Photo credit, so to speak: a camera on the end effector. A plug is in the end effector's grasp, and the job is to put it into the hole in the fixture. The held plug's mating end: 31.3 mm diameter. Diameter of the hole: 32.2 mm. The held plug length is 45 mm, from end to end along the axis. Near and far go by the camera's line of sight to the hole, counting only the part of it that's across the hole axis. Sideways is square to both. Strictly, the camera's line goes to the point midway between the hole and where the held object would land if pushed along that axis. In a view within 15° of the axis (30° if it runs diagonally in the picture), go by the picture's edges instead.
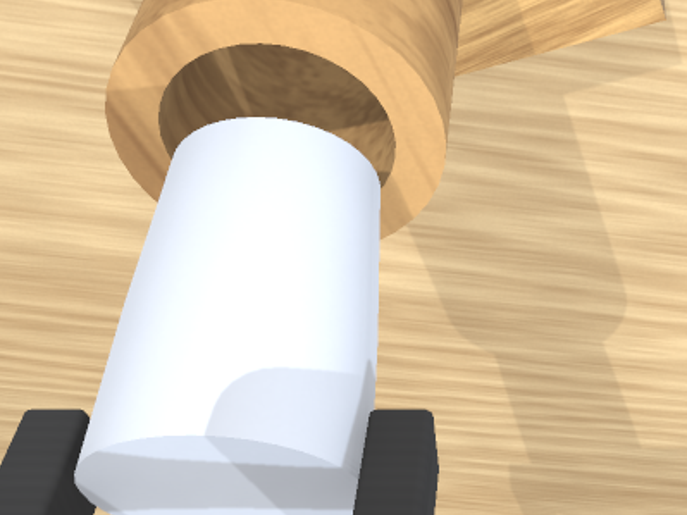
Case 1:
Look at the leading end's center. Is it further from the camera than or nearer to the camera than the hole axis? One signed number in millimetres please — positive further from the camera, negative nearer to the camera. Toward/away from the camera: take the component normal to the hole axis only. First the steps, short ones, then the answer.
Leading end at (277, 182), hole at (278, 139)
Gap along the axis ≈ 4.5 mm
Pushed straight in, it lands at (283, 160)
Its miss has a component of 19.3 px further from the camera
Scale that way ≈ 5.28 px/mm
Offset = 19.3 / 5.28 = 3.7 mm
Answer: 3.7

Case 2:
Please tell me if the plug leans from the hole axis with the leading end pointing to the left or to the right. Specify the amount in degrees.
Left, 4°

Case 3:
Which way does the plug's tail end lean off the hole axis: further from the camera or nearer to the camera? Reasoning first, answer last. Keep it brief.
Leading end at (277, 182)
30 mm back along its center line: (244, 379)
If it were straight, that would be at (233, 352)
The difference has a component of 27.2 px further from the camera
At about 5.04 px/mm, that's 27.2 / 5.04 = 5.4 mm
Its tail end leans asin(5.4 / 30) = 10° that way, so its leading end points nearer to the camera
Answer: Further

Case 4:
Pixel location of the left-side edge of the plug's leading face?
(172, 161)

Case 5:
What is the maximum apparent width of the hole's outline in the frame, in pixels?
241 px

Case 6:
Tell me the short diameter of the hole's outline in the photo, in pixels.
173 px

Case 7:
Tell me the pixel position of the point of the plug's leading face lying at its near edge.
(295, 121)

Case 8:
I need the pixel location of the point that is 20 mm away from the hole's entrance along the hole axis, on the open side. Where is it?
(250, 242)

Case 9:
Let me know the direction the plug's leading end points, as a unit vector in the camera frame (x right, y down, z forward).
[0.00, -0.83, 0.56]

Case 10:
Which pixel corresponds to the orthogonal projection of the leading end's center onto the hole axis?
(272, 161)
